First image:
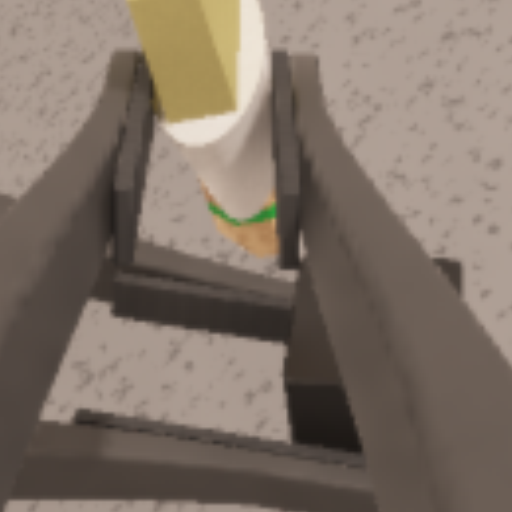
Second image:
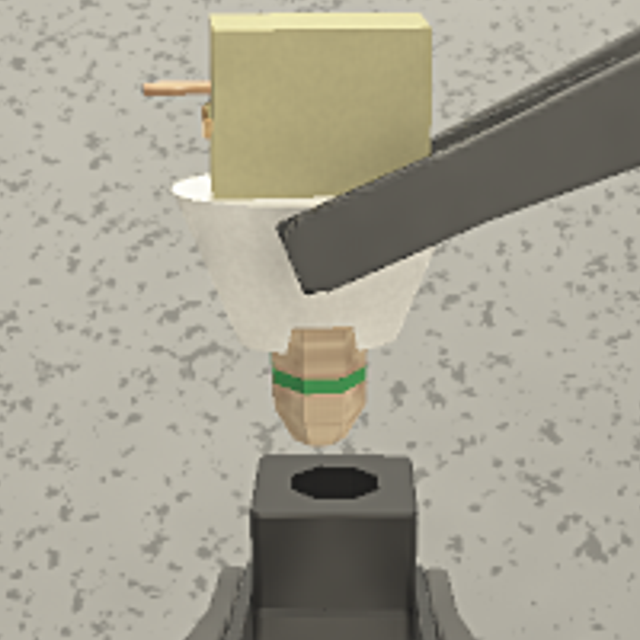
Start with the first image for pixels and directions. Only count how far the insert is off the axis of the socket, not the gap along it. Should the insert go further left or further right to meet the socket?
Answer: right
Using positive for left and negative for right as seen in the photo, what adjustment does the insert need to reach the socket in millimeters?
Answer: -11.0 mm
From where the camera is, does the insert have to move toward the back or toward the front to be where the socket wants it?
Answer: front
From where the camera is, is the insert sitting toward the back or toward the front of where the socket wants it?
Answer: back
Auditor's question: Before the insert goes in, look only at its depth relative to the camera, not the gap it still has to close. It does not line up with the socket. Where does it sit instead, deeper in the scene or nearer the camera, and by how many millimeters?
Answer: Deeper in the scene, 3.6 mm
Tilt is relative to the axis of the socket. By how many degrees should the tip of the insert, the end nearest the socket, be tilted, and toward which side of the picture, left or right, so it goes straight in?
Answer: 9° to the left
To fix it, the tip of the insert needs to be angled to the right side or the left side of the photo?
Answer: It needs to be angled to the left side.
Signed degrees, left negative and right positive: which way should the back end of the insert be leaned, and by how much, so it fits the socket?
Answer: +9°
